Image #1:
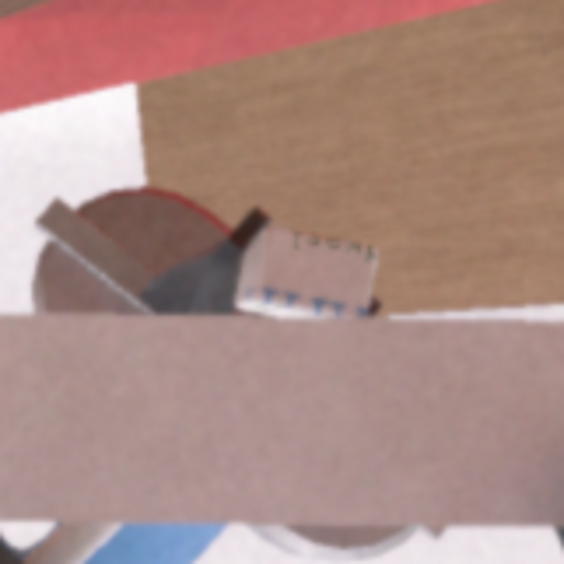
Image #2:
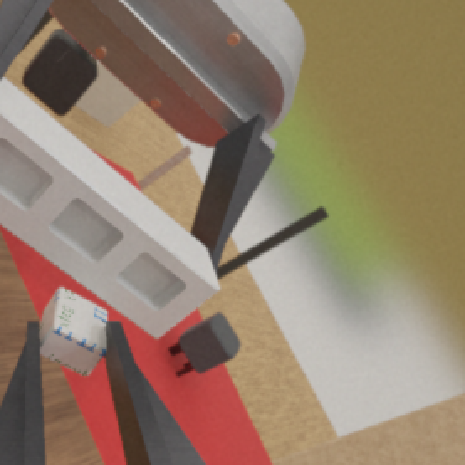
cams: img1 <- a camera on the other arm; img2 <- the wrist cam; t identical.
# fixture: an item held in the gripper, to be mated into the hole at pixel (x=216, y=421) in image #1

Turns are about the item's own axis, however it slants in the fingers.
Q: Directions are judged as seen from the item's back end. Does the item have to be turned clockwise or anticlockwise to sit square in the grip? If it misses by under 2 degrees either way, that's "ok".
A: anticlockwise
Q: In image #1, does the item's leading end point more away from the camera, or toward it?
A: toward
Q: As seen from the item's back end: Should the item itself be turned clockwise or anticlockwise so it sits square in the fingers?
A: anticlockwise
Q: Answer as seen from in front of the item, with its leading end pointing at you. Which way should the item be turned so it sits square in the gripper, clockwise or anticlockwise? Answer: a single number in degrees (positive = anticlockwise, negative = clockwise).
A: -27
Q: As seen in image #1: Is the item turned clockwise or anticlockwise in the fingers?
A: anticlockwise
